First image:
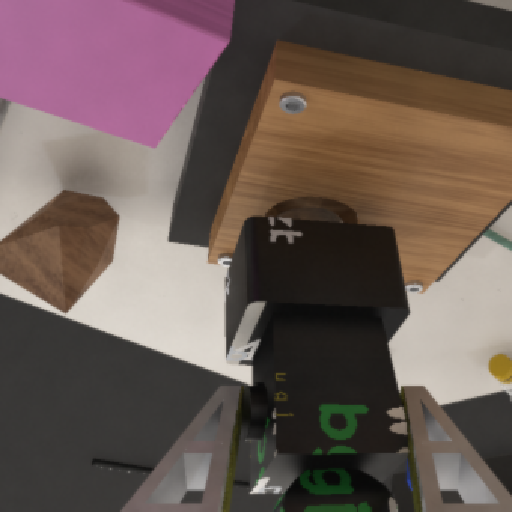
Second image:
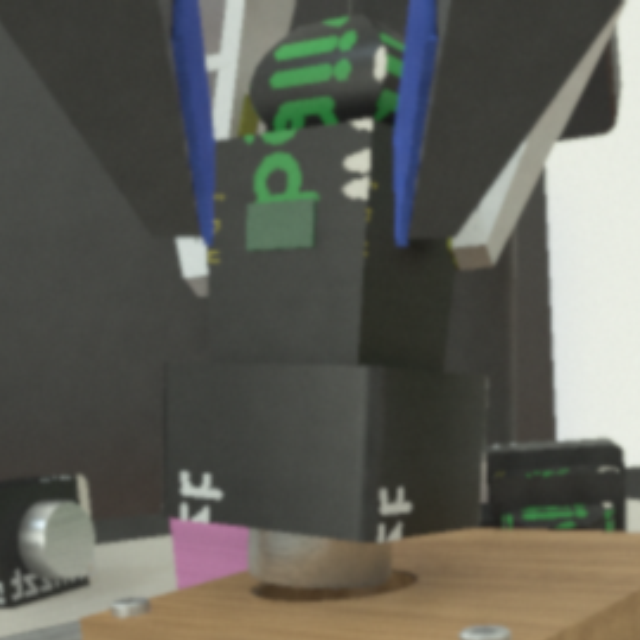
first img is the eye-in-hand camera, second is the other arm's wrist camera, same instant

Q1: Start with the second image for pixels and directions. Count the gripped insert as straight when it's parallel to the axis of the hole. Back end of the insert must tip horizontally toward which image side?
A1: Left
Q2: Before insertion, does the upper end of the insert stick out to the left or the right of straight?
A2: right
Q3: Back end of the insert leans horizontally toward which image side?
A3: Right
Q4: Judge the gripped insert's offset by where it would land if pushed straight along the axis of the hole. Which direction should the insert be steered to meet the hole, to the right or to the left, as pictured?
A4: It should be steered to the right.
